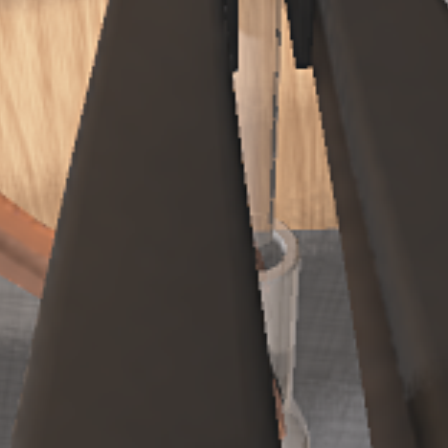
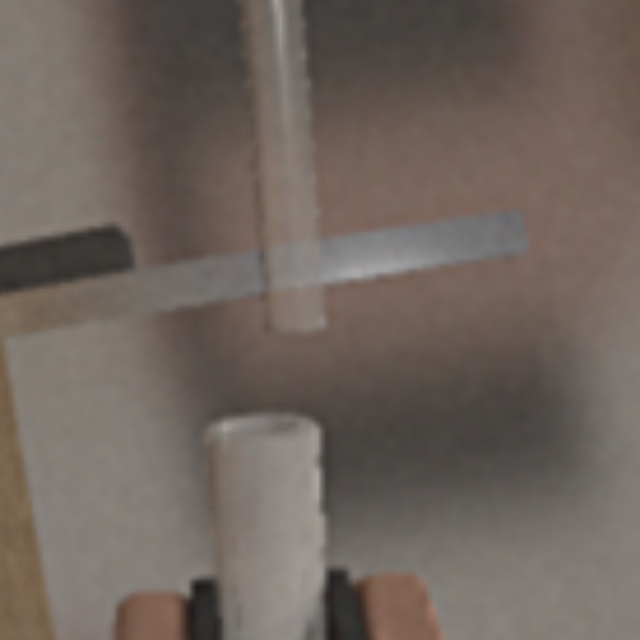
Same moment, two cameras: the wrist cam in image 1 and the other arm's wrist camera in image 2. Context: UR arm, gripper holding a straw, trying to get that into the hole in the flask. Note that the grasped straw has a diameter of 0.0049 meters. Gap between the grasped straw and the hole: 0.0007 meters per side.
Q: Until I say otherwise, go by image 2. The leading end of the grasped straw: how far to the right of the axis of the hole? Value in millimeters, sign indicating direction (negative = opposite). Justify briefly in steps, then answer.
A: Tip at (294, 328), hole at (260, 425)
Gap along the axis ≈ 8.2 mm
Pushed straight in, it lands at (300, 426)
Its miss has a component of 39.7 px right
Scale that way ≈ 11.87 px/mm
Offset = 39.7 / 11.87 = 3.3 mm
Answer: 3.3
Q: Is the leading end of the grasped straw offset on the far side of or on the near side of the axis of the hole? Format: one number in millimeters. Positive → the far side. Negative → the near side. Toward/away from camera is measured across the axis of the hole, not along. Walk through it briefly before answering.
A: Image 2: tip at (294, 328), hole at (260, 425)
Image 1: tip at (250, 228), hole at (257, 247)
Let g be the gap along the axis, d the offset away from image 2's camera, and s the offset to the right in image 2
s ≈ 3.3 mm
In image 2 it looks 7.8 mm out along the axis: 0.98 g + 0.21 d = 7.8
In image 1 it looks -0.8 mm across the axis (right is positive): 1.0 d + 0.06 s = -0.8
Solving: g = 8.2 mm, d = -1.0 mm
Answer: -1.0
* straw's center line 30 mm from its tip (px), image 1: (254, 37)
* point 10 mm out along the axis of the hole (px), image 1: (259, 193)
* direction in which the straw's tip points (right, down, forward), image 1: [0.04, 0.74, 0.68]
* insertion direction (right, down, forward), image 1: [0.04, 0.74, 0.68]
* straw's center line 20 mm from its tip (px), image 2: (277, 85)
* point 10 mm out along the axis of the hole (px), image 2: (252, 308)
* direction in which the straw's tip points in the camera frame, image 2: [0.08, 0.96, 0.26]
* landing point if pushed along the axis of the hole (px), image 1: (249, 273)
